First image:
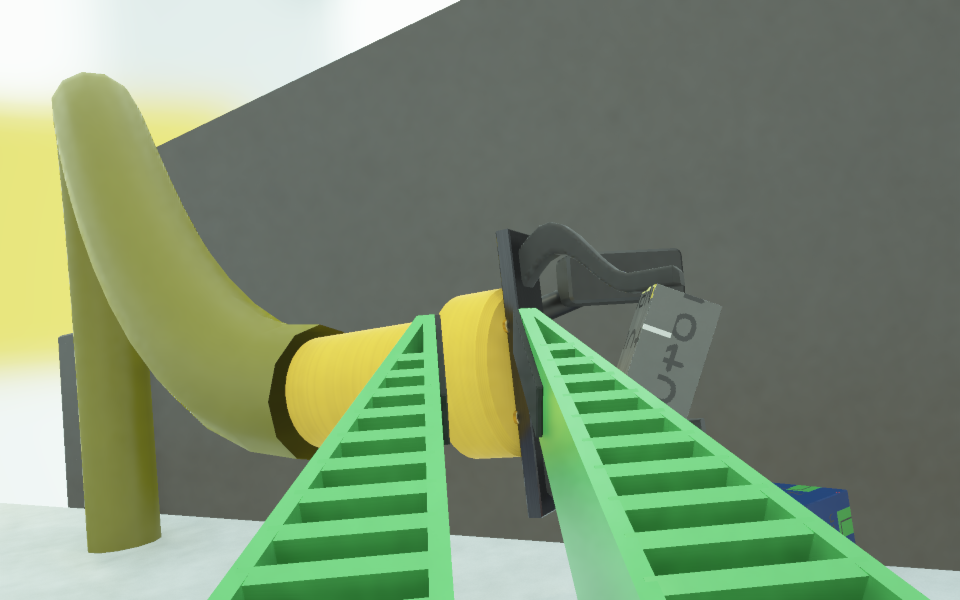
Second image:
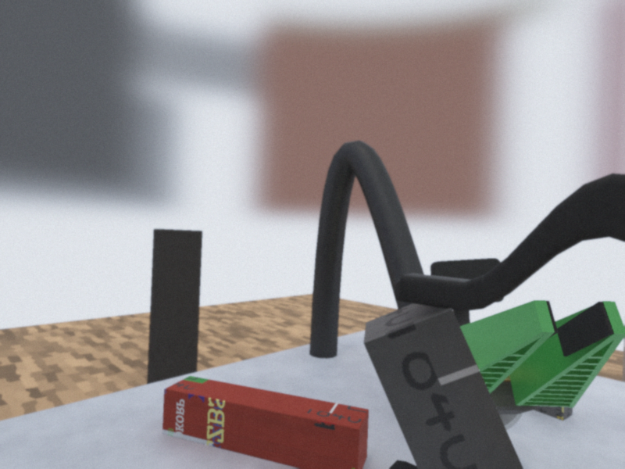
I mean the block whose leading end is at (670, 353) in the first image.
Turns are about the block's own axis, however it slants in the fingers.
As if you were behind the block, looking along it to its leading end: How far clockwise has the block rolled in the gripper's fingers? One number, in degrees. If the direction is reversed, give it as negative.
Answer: -26
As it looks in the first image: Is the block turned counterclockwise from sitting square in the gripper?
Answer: No
